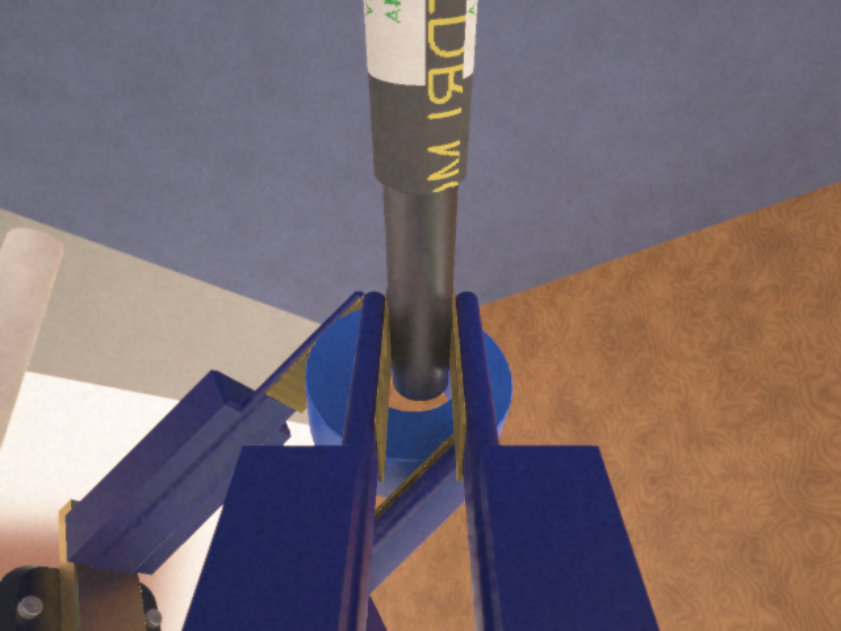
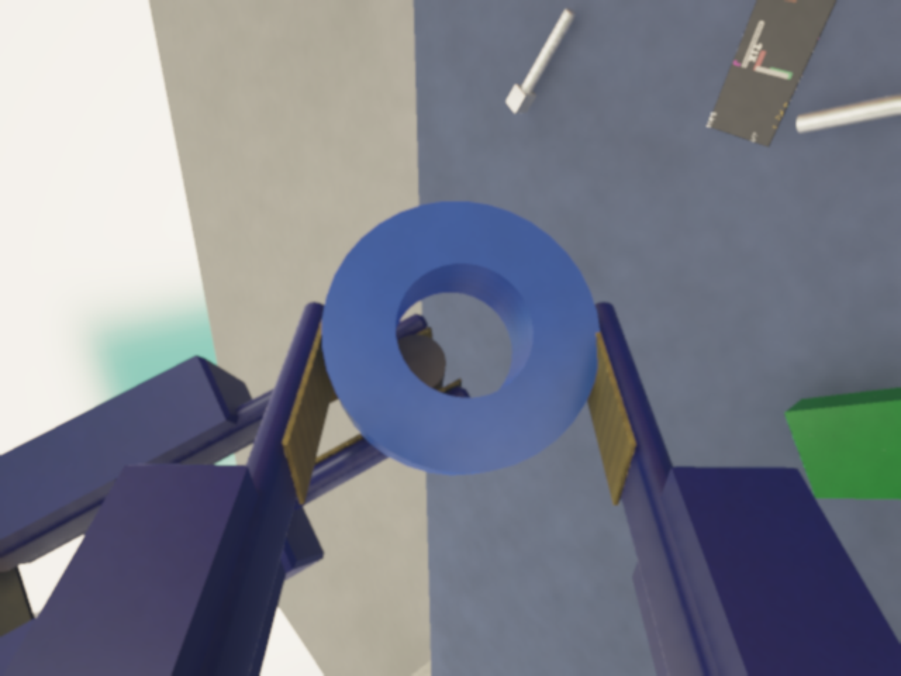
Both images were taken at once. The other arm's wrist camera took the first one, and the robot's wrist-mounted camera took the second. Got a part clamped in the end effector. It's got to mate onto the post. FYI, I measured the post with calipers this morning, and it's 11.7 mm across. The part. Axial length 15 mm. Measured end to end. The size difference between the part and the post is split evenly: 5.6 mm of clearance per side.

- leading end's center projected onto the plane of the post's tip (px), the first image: (410, 356)
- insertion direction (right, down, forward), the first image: [0.00, -0.76, -0.65]
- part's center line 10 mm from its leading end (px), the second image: (460, 336)
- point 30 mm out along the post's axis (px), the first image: (420, 462)
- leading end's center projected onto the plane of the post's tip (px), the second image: (451, 356)
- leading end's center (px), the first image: (410, 369)
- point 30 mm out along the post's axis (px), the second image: (414, 305)
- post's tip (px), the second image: (416, 362)
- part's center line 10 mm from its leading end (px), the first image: (407, 397)

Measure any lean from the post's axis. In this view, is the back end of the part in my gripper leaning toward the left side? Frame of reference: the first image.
Yes
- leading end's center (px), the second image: (453, 349)
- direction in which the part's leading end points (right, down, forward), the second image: [-0.13, 0.25, 0.96]
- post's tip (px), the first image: (420, 379)

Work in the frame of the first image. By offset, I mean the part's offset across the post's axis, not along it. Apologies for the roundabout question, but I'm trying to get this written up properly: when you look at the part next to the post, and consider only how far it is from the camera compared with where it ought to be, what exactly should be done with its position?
Move it closer to the camera

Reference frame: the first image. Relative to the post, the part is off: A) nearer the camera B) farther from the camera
B

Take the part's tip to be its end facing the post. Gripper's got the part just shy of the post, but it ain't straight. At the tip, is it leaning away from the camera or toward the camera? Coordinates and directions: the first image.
Toward

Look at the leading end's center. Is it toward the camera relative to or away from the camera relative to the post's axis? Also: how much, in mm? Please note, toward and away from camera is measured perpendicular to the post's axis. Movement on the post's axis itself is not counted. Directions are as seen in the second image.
away, 1.8 mm

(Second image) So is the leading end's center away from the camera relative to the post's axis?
yes
